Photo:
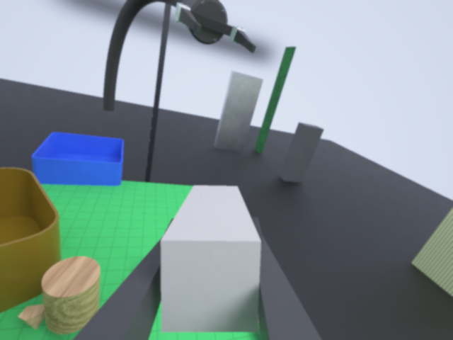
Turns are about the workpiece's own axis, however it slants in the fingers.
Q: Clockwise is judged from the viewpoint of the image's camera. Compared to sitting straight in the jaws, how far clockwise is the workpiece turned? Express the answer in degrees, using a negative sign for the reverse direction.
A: 2
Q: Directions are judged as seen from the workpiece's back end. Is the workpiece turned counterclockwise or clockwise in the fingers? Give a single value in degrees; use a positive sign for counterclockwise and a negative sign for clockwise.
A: -2
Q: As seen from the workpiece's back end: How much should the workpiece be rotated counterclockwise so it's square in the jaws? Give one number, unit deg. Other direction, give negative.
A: 2
